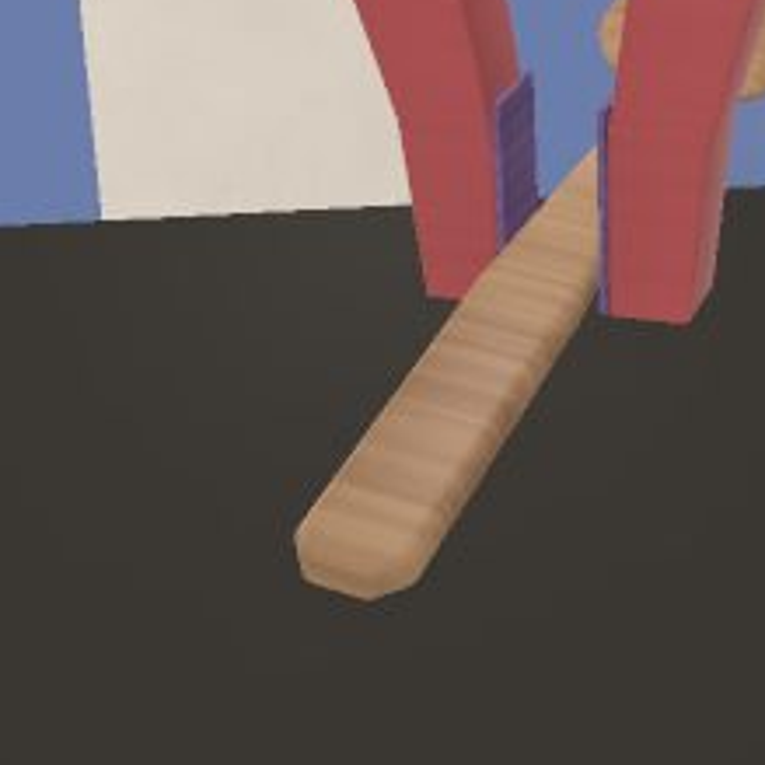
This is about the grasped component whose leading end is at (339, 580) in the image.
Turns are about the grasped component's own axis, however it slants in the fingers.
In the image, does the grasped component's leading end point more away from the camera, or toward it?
toward
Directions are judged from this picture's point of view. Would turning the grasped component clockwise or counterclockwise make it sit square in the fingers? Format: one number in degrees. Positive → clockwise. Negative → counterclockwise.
-10
